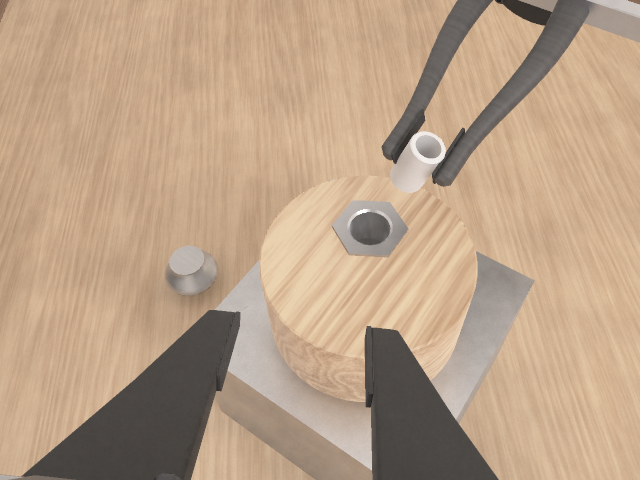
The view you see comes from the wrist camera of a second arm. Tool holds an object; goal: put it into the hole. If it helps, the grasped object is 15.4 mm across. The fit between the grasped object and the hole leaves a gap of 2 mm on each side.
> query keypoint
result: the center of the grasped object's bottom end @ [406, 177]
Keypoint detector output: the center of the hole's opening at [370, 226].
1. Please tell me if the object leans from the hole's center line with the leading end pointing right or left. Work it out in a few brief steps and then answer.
Leading end at [406, 177]
20 mm back along its center line: [424, 153]
If it were straight, that would be at [410, 145]
The difference has a component of 14.0 px right
At about 2.46 px/mm, that's 14.0 / 2.46 = 5.7 mm
Its rear end leans asin(5.7 / 20) = 17° that way, so its leading end points left
So: Left

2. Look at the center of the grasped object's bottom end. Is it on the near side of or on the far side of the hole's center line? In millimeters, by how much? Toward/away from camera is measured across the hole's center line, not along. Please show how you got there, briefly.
Leading end at [406, 177], hole at [370, 226]
Gap along the axis ≈ 29.6 mm
Pushed straight in, it lands at [401, 218]
Its miss has a component of 11.2 px to the far side
Scale that way ≈ 1.67 px/mm
Offset = 11.2 / 1.67 = 6.7 mm
So: Far side, 6.7 mm

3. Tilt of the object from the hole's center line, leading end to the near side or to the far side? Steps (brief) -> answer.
Leading end at [406, 177]
20 mm back along its center line: [424, 153]
If it were straight, that would be at [410, 145]
The difference has a component of 5.1 px to the near side
At about 1.77 px/mm, that's 5.1 / 1.77 = 2.9 mm
Its rear end leans asin(2.9 / 20) = 8° that way, so its leading end points to the far side
So: Far side

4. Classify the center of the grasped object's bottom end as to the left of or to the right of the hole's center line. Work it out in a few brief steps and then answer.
Leading end at [406, 177], hole at [370, 226]
Gap along the axis ≈ 29.6 mm
Pushed straight in, it lands at [401, 218]
Its miss has a component of 30.5 px right
Scale that way ≈ 2.1 px/mm
Offset = 30.5 / 2.1 = 14.5 mm
So: Right
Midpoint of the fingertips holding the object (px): [413, 169]
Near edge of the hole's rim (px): [368, 243]
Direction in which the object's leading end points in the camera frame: [-0.23, 0.40, 0.89]
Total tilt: 19°
